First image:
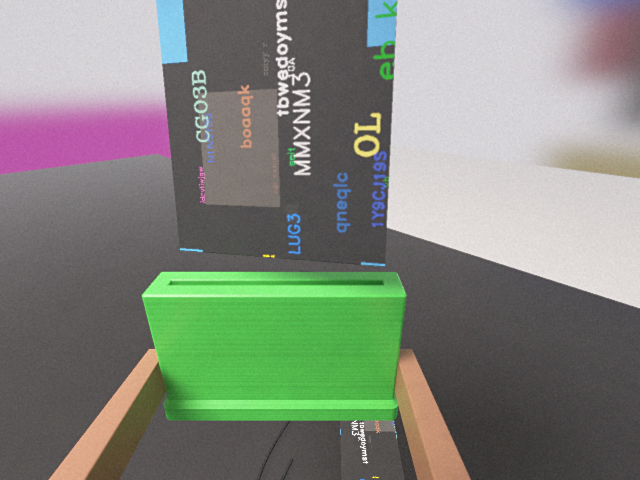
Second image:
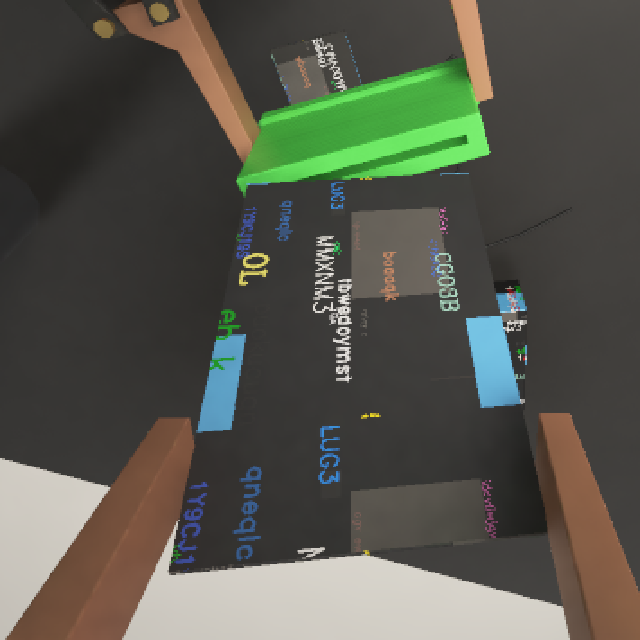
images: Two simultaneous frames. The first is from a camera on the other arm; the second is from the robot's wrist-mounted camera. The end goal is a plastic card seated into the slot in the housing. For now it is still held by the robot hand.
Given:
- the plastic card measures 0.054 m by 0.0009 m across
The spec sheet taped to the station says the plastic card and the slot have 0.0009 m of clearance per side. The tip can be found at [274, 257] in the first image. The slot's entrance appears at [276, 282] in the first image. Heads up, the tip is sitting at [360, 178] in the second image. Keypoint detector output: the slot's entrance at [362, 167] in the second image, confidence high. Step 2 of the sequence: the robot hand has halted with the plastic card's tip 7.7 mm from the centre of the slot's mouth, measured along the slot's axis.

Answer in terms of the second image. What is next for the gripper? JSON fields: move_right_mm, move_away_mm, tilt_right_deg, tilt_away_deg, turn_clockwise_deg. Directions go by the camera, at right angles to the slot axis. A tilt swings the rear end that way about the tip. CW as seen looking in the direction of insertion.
{"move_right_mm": 0.4, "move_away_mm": 0.8, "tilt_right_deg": -5, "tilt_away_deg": -10, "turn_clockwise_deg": -15}
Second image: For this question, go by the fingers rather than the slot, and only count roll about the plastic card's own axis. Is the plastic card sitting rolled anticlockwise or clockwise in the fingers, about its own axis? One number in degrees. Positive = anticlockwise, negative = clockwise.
-1
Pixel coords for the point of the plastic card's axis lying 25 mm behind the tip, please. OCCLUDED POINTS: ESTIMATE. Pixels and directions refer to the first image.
[271, 153]
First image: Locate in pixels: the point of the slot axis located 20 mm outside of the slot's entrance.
[272, 209]
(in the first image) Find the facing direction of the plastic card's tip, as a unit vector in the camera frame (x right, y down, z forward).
[0.00, 0.97, 0.23]
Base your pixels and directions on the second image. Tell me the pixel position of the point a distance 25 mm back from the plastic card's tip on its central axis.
[360, 250]
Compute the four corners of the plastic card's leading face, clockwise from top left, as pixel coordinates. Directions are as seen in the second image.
[253, 182], [463, 172], [462, 174], [254, 185]
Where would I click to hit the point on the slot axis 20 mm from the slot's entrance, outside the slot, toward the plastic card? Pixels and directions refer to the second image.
[358, 206]
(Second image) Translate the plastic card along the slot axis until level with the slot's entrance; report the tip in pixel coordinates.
[361, 164]
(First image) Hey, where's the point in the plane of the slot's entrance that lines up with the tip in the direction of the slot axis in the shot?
[276, 284]
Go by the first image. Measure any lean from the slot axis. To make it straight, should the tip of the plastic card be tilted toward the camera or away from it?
The tip should be tilted 11° away from the camera.
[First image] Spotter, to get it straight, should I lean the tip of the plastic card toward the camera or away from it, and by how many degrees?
Away from the camera, 11°
